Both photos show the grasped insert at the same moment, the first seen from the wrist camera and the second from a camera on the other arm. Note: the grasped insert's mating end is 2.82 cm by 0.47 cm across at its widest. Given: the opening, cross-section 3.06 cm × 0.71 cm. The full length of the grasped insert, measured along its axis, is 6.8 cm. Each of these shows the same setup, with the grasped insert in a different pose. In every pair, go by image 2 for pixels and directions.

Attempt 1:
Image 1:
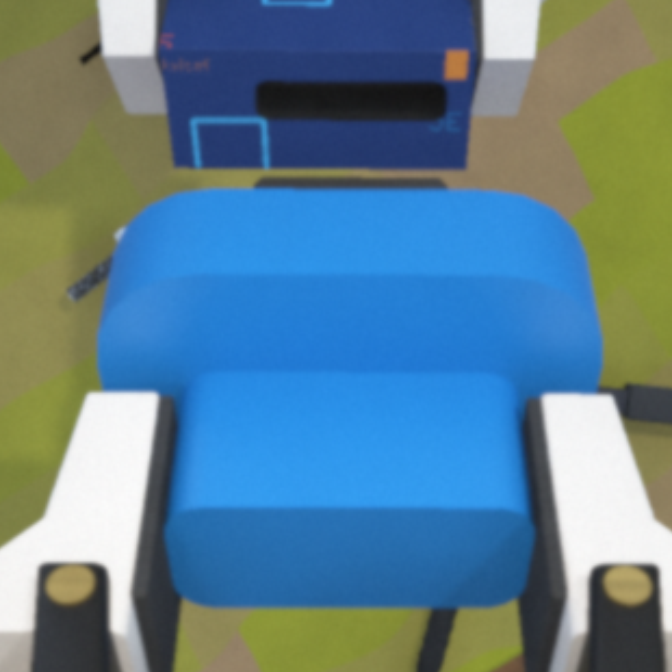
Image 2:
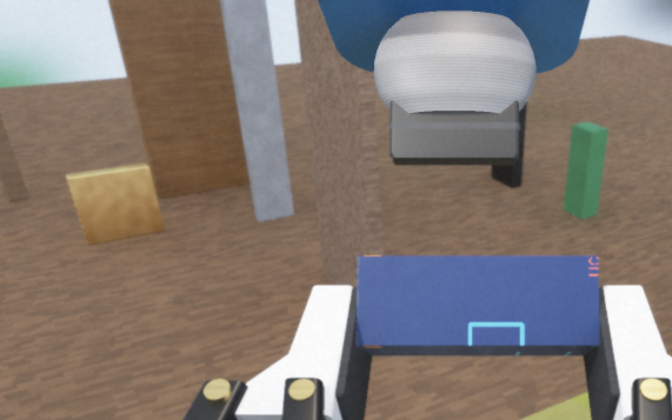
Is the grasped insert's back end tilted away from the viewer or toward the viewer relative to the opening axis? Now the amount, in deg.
0°

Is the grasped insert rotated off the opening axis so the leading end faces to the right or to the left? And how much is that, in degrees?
0°

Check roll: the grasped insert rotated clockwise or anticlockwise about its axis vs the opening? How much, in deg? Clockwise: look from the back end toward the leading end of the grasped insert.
0°

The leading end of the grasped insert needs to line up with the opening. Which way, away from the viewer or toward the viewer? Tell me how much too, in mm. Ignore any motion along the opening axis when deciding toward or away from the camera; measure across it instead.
0.0 mm
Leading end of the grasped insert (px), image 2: [454, 161]

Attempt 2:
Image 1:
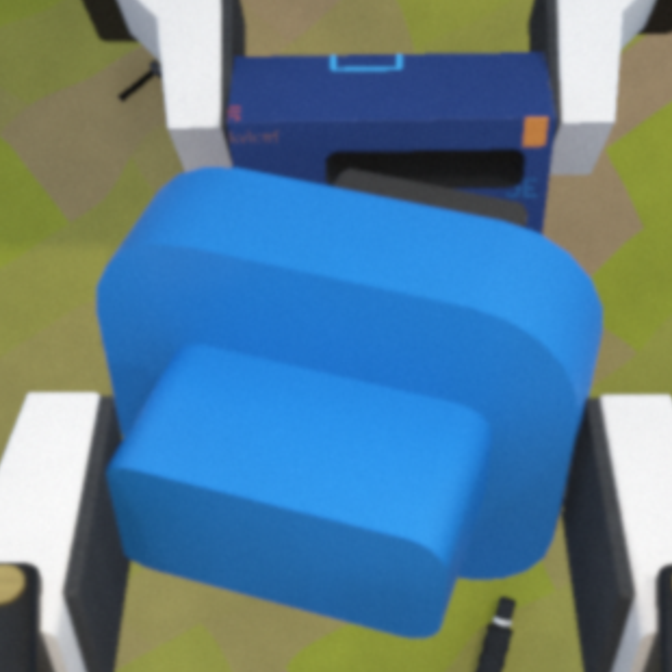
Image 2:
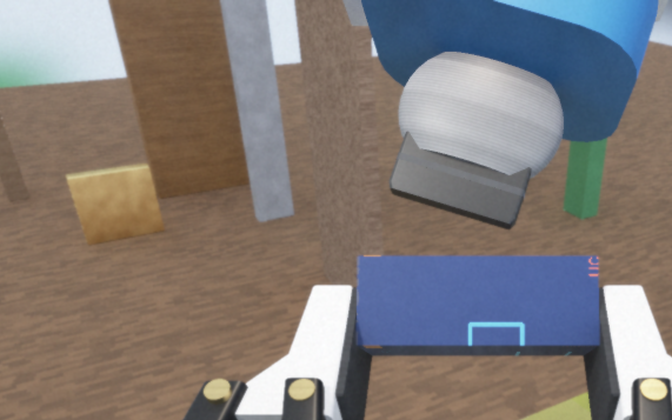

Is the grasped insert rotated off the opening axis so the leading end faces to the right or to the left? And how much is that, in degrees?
18° left

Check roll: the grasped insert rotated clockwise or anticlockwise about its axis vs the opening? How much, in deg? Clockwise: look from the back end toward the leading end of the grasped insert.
1° clockwise

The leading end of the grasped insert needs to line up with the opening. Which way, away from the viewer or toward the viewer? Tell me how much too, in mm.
3.2 mm away
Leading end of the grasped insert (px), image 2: [450, 209]

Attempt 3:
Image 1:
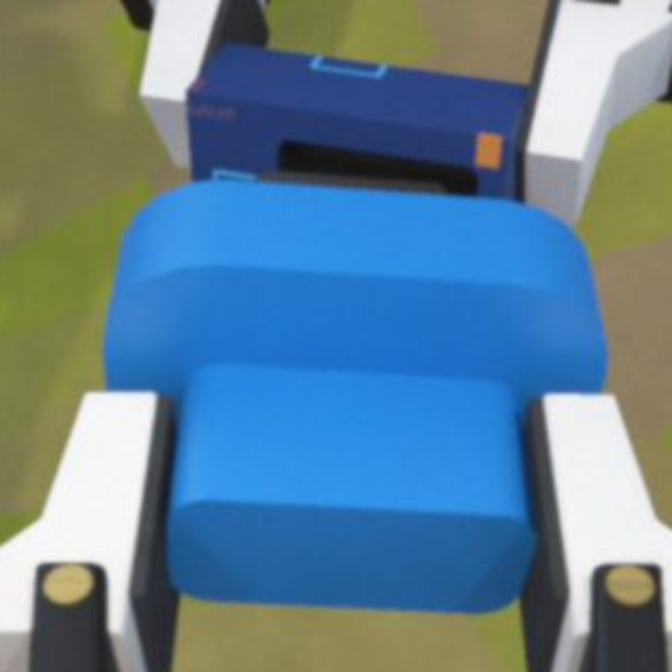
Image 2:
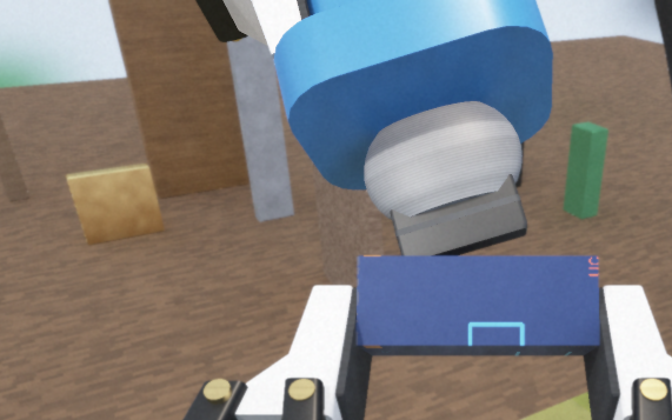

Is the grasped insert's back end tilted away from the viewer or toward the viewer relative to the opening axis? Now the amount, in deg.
8° away

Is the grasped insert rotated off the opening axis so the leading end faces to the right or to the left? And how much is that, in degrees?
15° right

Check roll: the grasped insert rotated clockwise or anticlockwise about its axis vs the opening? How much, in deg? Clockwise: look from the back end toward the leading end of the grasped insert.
5° clockwise

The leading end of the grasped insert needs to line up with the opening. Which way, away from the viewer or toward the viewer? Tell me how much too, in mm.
0.8 mm toward
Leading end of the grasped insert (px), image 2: [467, 249]

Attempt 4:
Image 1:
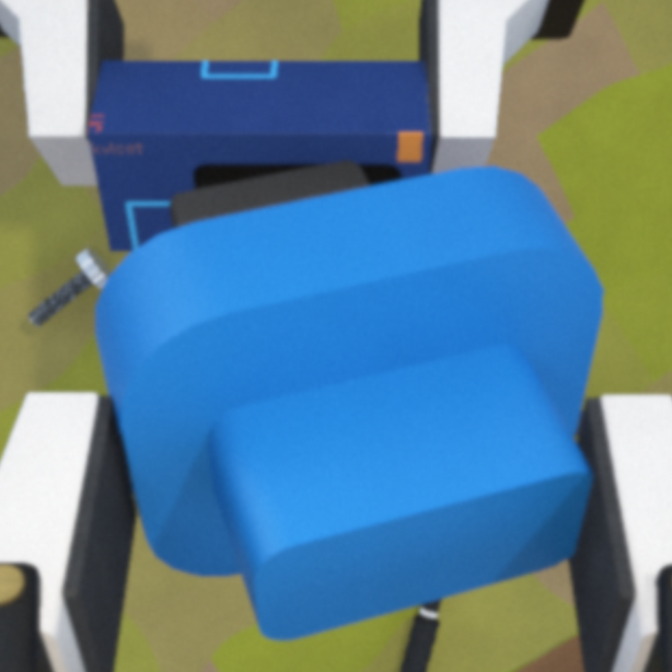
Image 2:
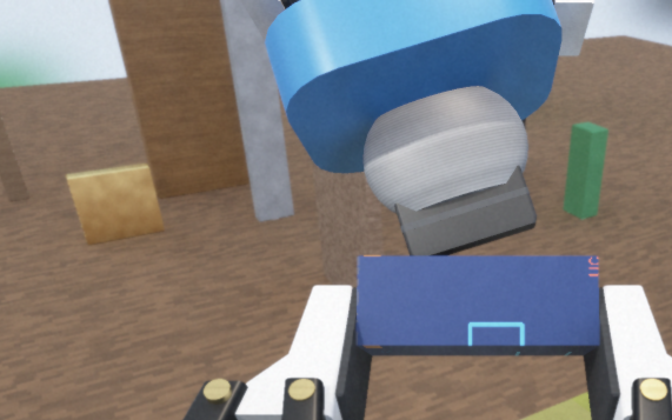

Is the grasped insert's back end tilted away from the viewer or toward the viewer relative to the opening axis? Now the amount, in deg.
1° away

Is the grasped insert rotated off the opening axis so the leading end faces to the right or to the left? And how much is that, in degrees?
18° right

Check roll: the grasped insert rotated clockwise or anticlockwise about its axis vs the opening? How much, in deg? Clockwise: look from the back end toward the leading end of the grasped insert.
0°

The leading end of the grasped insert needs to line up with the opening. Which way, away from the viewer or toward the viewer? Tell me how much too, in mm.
2.5 mm away
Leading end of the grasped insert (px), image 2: [475, 243]

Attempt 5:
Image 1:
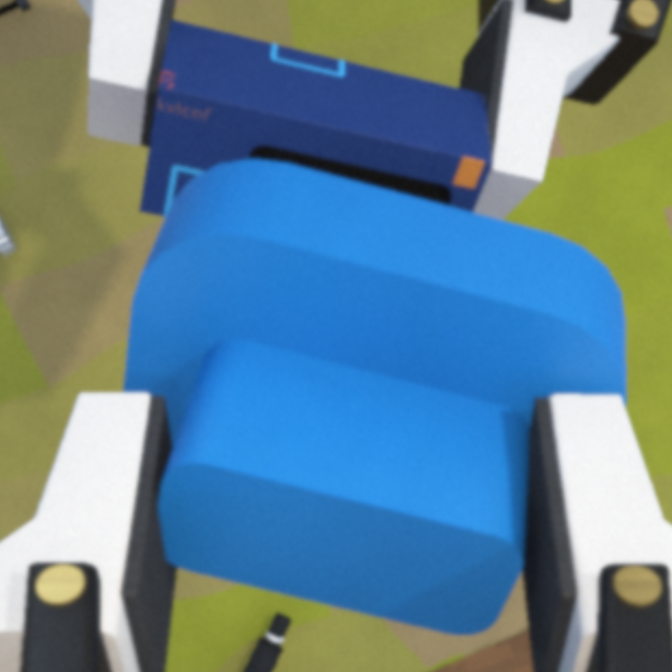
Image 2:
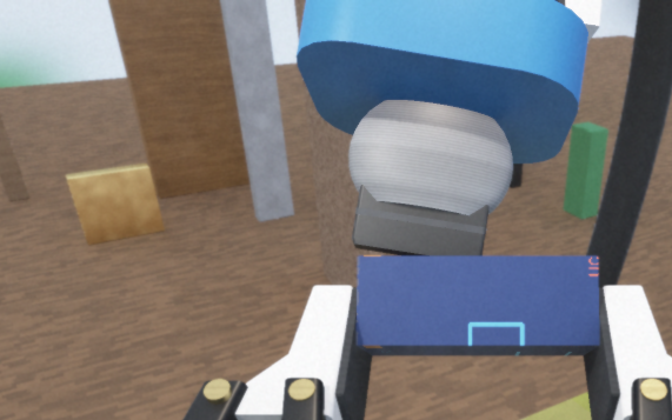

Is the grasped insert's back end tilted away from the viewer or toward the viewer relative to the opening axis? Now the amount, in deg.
2° toward

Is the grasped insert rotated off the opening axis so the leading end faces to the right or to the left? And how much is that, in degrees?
8° left

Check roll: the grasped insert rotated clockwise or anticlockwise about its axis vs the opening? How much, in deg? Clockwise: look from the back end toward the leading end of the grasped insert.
3° anticlockwise

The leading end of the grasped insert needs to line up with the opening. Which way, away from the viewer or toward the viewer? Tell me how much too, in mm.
0.9 mm toward
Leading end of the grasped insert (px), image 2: [416, 255]
